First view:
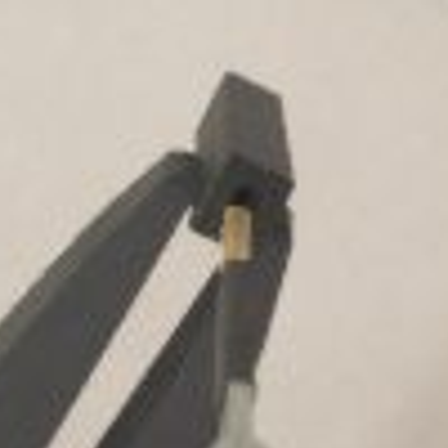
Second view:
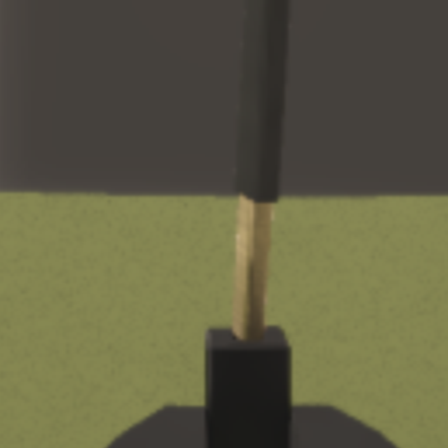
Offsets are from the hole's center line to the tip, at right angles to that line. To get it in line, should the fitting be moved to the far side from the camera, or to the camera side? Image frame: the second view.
To the far side from the camera, 1.8 mm.
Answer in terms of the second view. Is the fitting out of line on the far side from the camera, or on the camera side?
On the camera side, 1.8 mm.
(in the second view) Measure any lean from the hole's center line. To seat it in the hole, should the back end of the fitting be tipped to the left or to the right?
left
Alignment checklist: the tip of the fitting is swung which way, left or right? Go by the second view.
left
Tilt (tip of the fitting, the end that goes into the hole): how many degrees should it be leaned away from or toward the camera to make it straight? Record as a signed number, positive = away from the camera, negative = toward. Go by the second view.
-7°
